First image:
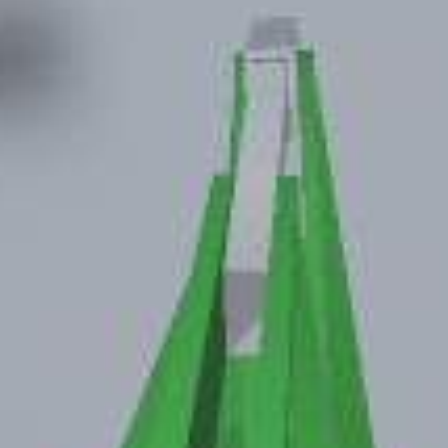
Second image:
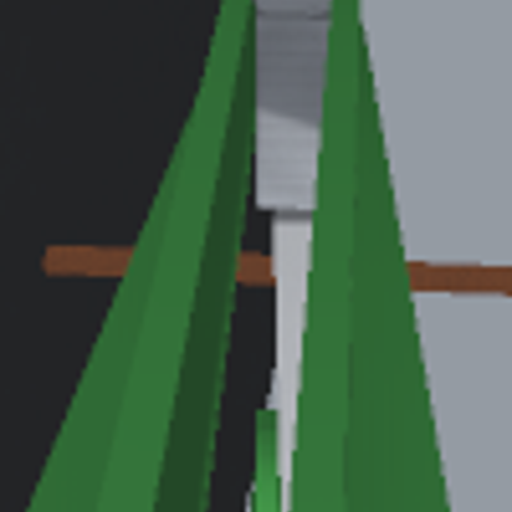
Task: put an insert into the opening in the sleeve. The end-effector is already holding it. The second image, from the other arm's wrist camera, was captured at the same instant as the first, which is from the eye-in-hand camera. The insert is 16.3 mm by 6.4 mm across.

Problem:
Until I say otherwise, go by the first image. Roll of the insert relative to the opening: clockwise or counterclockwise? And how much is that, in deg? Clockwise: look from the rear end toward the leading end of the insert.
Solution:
Clockwise, 3°
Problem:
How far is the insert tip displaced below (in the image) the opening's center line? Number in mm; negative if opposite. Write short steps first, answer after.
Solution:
Leading end at [270, 101], opening at [272, 101]
Gap along the axis ≈ 7.4 mm
Pushed straight in, it lands at [271, 91]
Its miss has a component of 9.1 px up in the image
Scale that way ≈ 5.2 px/mm
Offset = 9.1 / 5.2 = 1.7 mm
=> -1.7
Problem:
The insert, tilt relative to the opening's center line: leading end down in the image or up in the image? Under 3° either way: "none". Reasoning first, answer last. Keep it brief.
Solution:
Leading end at [270, 101]
50 mm back along its center line: [248, 295]
If it were straight, that would be at [258, 186]
The difference has a component of 116.7 px down in the image
At about 6.63 px/mm, that's 116.7 / 6.63 = 17.6 mm
Its rear end leans asin(17.6 / 50) = 21° that way, so its leading end points up in the image
=> Up
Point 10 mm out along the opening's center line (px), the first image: [270, 114]
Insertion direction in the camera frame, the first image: [0.00, -0.18, 0.98]
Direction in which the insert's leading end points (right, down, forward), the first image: [0.04, -0.52, 0.86]
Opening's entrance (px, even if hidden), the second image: [297, 169]
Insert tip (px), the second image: [298, 209]
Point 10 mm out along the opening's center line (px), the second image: [297, 233]
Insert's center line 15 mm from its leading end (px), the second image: [301, 319]
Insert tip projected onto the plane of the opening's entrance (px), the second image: [298, 162]
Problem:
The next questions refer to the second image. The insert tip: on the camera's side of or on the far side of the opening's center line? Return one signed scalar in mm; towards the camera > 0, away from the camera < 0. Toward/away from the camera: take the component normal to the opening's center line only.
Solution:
-1.7
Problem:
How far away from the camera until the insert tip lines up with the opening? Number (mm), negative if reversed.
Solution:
-1.7
